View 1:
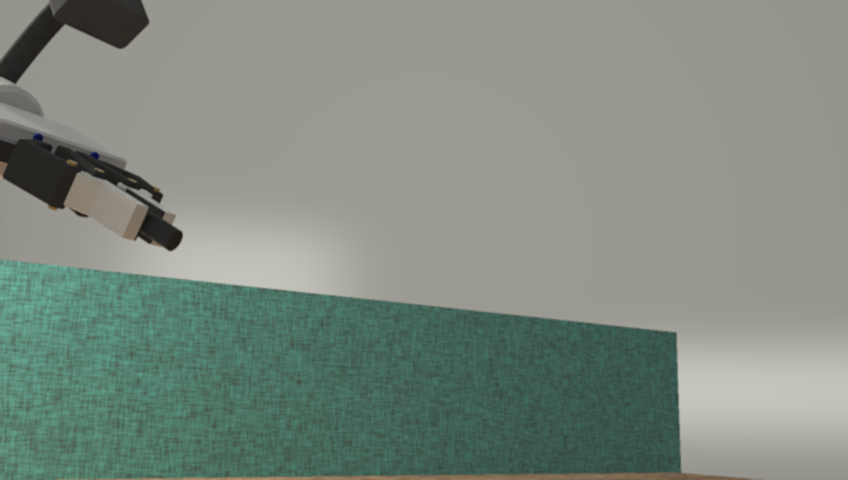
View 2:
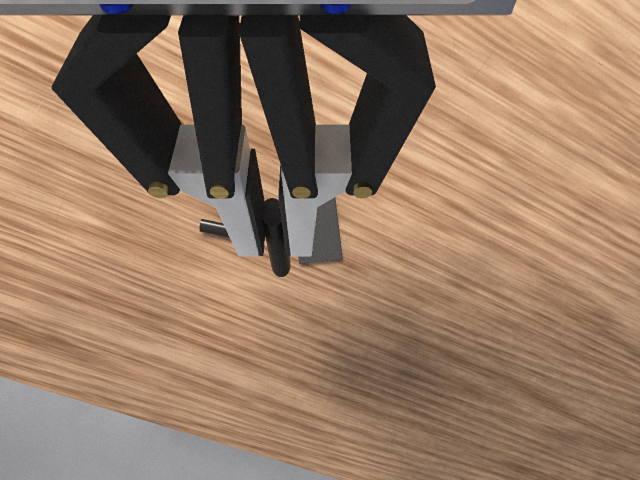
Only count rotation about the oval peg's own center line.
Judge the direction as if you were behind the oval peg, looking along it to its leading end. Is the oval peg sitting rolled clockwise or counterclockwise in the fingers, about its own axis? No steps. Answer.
counterclockwise

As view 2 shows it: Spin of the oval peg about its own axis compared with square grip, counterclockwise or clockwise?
counterclockwise

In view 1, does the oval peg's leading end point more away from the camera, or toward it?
toward
